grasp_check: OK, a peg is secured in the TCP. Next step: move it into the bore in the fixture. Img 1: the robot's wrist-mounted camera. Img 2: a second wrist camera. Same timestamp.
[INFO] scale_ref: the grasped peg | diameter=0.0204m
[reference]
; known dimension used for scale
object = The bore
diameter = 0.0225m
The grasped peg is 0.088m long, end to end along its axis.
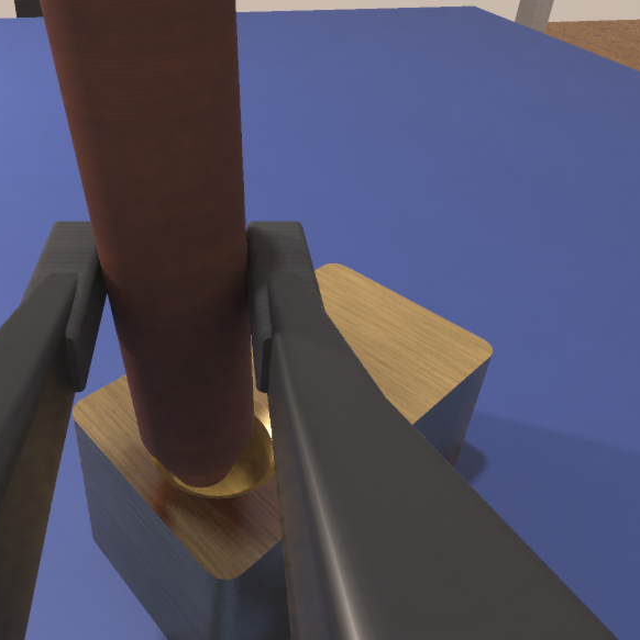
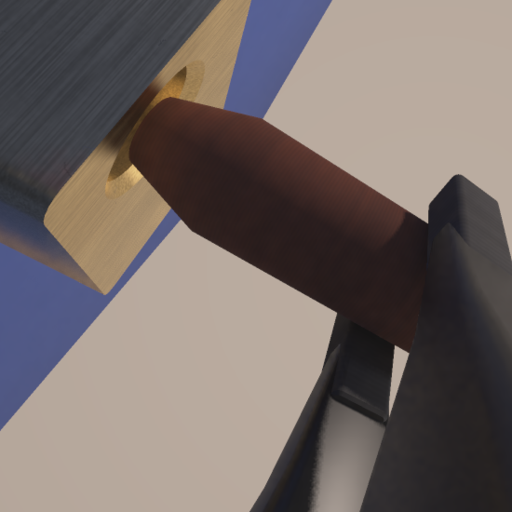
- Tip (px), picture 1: [201, 459]
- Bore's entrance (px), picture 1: [216, 439]
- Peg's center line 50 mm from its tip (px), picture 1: [173, 249]
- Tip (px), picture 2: [153, 130]
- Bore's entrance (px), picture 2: [158, 130]
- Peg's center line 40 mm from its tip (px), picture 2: [381, 266]
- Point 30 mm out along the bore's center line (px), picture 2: [318, 231]
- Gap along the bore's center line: 0.8 mm
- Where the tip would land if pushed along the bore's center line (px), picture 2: [148, 127]
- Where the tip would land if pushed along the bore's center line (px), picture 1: [202, 462]
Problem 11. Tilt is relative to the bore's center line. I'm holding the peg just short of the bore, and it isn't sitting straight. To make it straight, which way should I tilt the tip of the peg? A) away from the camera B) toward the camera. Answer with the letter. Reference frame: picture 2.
B
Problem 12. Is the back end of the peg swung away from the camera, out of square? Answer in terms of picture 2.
No
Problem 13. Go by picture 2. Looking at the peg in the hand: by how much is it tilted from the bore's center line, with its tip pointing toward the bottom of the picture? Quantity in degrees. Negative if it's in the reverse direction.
1
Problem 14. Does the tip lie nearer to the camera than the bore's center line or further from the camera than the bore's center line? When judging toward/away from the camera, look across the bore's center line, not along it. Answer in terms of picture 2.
Nearer
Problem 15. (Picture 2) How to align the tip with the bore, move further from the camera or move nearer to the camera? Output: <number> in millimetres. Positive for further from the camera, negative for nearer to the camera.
6.1
